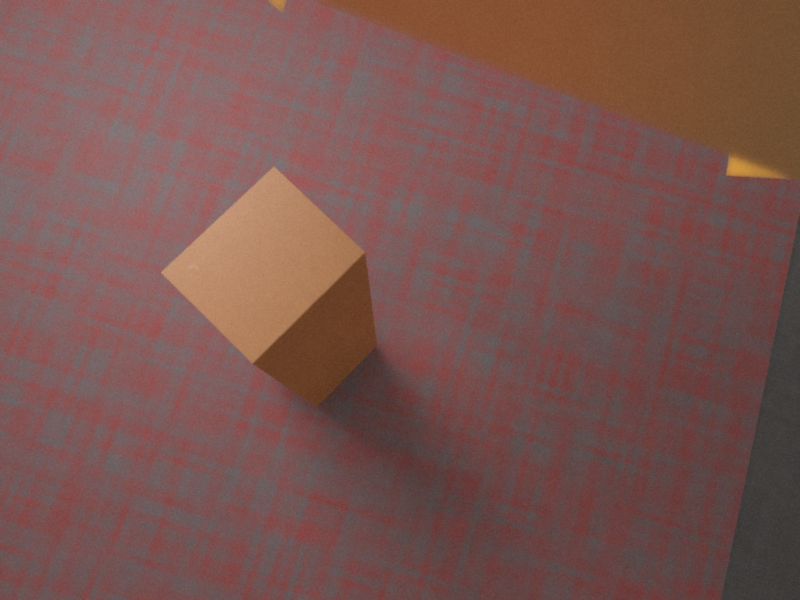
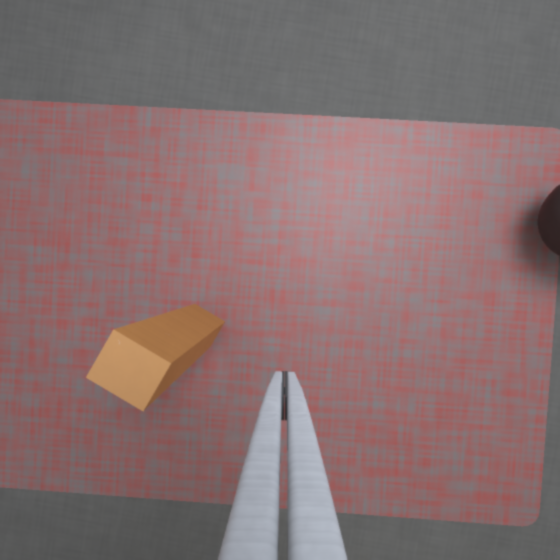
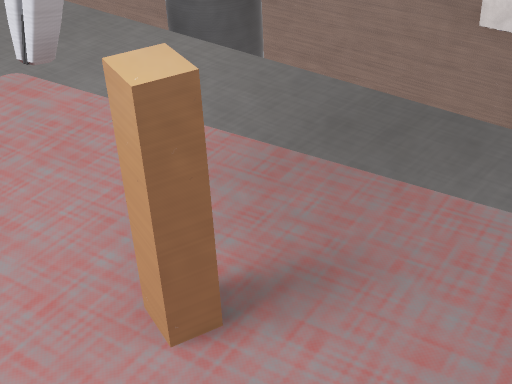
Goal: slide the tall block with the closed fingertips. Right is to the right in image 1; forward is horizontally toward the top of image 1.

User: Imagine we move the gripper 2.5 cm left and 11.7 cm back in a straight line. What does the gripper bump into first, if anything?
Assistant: The tall block
